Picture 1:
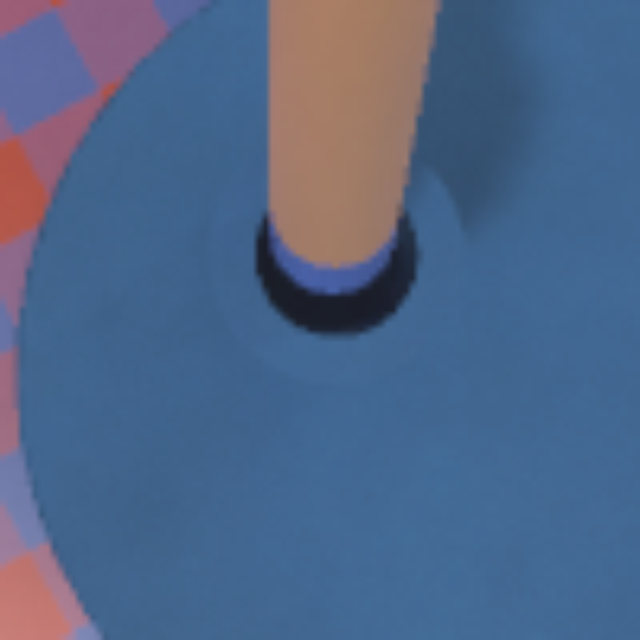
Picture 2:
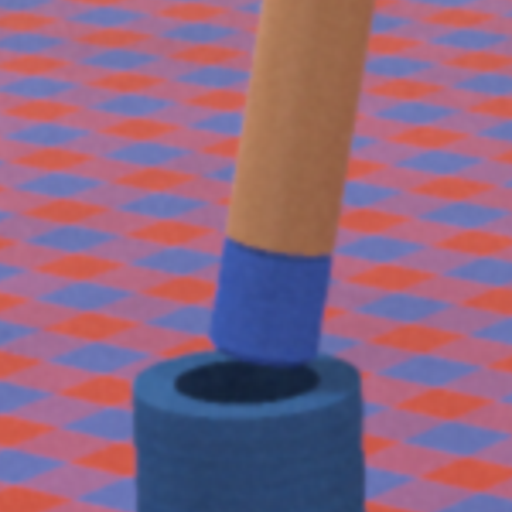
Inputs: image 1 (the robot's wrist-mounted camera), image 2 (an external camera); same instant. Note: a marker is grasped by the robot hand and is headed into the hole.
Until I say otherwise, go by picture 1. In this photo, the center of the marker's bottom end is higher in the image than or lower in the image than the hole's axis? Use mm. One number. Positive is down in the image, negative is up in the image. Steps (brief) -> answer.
Leading end at [332, 233], hole at [336, 255]
Gap along the axis ≈ 3.0 mm
Pushed straight in, it lands at [331, 234]
Its miss has a component of 20.7 px up in the image
Scale that way ≈ 9.42 px/mm
Offset = 20.7 / 9.42 = 2.2 mm
Final answer: -2.2

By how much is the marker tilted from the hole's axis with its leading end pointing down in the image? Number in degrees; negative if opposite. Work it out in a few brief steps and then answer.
Leading end at [332, 233]
50 mm back along its center line: [343, 108]
If it were straight, that would be at [343, 224]
The difference has a component of 116.4 px up in the image
At about 11.4 px/mm, that's 116.4 / 11.4 = 10.2 mm
Its rear end leans asin(10.2 / 50) = 12° that way, so its leading end points down in the image
Final answer: 12

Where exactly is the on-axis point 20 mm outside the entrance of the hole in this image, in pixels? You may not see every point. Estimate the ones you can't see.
[340, 253]

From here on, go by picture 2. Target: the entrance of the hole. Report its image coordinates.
[246, 381]

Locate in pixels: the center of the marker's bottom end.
[261, 353]

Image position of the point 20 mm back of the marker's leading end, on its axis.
[288, 190]

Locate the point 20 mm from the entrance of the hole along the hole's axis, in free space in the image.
[241, 219]

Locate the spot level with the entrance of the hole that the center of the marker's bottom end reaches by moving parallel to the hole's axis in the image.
[262, 377]

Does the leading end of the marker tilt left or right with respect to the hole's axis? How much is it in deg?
11° left

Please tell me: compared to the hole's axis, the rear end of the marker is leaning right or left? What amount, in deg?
11° right

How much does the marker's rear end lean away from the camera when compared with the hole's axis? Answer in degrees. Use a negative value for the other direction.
4

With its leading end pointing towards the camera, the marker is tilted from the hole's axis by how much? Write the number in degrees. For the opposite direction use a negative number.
4
